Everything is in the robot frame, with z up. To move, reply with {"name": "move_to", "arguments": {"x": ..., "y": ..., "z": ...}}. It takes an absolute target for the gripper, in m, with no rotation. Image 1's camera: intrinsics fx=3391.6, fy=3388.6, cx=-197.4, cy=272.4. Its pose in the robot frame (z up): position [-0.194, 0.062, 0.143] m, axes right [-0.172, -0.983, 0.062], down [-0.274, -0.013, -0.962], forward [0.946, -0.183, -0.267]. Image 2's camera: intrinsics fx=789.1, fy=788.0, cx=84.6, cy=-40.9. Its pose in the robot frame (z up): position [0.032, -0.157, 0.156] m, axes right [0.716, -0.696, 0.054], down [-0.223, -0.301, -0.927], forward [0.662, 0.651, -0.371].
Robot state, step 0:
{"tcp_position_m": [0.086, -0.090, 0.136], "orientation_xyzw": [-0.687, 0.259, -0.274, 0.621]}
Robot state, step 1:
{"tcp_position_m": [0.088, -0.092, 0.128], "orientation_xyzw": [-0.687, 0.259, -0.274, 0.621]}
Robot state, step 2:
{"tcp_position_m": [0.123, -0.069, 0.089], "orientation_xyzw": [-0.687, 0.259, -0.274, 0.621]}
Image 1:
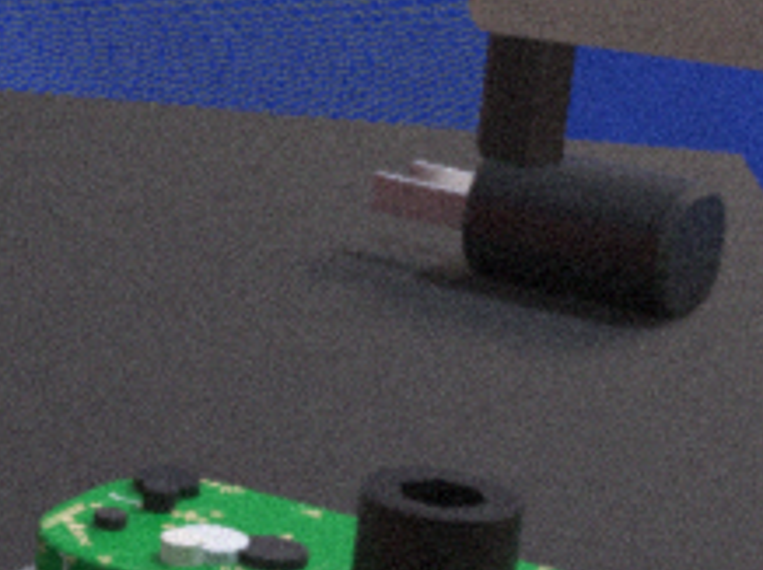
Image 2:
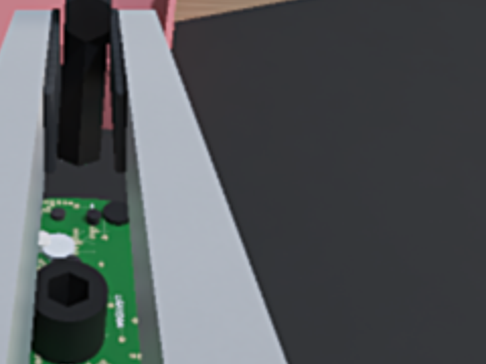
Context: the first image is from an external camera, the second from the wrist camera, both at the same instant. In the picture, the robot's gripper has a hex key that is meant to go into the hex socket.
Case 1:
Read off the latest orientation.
[-0.687, 0.259, -0.274, 0.621]

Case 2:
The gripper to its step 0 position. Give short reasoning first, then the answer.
Now at [0.123, -0.069, 0.089]
Move by [-0.037, -0.021, 0.047]
x: 0.123 - 0.037 = 0.086
y: -0.069 - 0.021 = -0.090
z: 0.089 + 0.047 = 0.136
Answer: {"name": "move_to", "arguments": {"x": 0.086, "y": -0.090, "z": 0.136}}

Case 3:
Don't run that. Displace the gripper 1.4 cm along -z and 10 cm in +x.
{"name": "move_to", "arguments": {"x": 0.223, "y": -0.069, "z": 0.075}}
